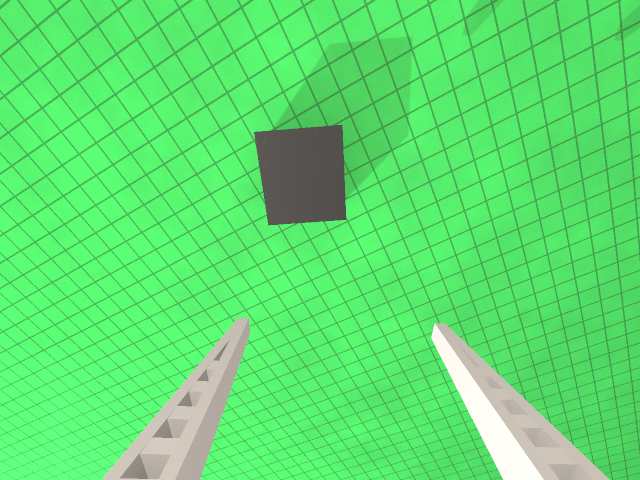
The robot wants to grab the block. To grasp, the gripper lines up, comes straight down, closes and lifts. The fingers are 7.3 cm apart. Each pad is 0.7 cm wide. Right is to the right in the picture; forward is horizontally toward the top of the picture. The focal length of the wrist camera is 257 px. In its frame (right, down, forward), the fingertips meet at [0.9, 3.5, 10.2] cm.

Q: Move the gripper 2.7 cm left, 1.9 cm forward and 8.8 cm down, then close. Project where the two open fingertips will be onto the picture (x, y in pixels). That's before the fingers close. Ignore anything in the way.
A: [241, 218] and [347, 221]

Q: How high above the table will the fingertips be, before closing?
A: 2.2 cm

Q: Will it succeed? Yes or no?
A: No

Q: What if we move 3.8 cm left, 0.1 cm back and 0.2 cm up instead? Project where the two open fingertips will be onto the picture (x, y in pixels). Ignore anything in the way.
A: [151, 331] and [337, 336]

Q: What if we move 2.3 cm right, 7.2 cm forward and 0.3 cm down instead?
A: [303, 130] and [538, 137]

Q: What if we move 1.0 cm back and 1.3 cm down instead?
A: [259, 323] and [417, 328]

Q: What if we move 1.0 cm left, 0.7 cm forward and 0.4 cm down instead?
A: [225, 305] and [406, 310]

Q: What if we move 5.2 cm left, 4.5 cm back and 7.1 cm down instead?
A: [209, 311] and [311, 314]

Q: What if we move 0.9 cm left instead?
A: [227, 325] and [410, 330]

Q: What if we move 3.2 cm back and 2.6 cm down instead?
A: [267, 341] and [404, 345]

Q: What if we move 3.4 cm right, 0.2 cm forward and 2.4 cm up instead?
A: [339, 371] and [577, 378]
